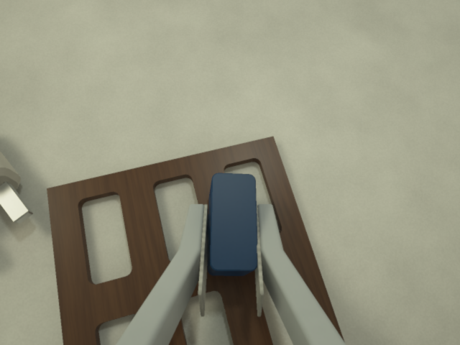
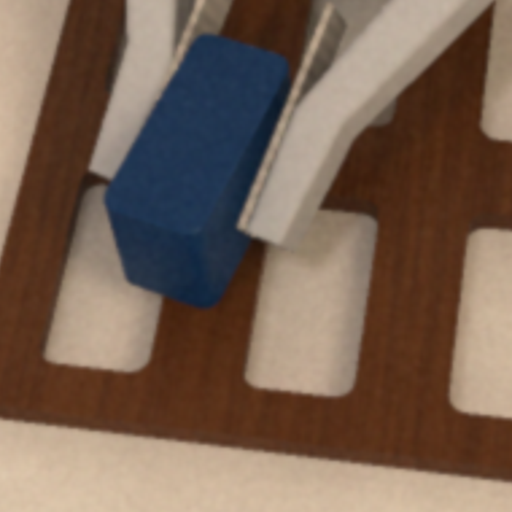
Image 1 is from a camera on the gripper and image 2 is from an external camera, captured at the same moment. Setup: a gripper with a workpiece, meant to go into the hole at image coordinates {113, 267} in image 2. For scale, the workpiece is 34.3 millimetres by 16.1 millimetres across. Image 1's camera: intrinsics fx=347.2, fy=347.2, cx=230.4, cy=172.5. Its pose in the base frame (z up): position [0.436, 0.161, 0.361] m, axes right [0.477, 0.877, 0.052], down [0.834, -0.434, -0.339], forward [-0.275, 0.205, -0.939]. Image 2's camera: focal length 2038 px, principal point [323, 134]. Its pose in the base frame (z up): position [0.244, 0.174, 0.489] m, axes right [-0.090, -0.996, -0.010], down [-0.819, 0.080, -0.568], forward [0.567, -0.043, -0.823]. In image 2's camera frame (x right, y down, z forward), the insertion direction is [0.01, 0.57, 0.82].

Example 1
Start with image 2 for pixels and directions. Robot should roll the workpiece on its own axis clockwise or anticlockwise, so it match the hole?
anticlockwise

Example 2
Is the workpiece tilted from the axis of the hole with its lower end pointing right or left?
Right

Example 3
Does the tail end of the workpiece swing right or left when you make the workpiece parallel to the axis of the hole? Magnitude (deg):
3° right

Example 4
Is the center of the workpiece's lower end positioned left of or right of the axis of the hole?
Right

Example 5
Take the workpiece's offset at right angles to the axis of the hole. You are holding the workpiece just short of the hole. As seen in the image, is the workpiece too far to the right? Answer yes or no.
Yes

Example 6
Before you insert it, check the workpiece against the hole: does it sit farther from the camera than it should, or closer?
Farther

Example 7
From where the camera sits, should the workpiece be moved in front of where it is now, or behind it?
in front

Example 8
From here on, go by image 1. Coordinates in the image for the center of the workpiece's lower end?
[228, 231]

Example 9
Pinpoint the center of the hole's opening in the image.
[252, 198]

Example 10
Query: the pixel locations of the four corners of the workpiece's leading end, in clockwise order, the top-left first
[209, 190], [247, 191], [248, 276], [207, 275]

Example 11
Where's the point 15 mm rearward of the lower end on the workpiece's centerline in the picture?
[232, 223]

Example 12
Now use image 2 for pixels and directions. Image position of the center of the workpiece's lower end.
[213, 209]

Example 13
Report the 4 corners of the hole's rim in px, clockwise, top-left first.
[83, 167], [187, 178], [146, 373], [35, 360]

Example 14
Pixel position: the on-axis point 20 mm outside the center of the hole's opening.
[100, 196]

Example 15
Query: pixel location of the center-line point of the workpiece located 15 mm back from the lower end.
[202, 155]

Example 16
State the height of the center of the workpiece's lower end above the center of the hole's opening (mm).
2

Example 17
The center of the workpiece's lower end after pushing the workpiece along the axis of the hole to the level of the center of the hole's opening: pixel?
[214, 215]

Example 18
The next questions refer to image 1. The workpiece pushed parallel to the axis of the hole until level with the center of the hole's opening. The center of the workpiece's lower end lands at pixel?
[227, 232]
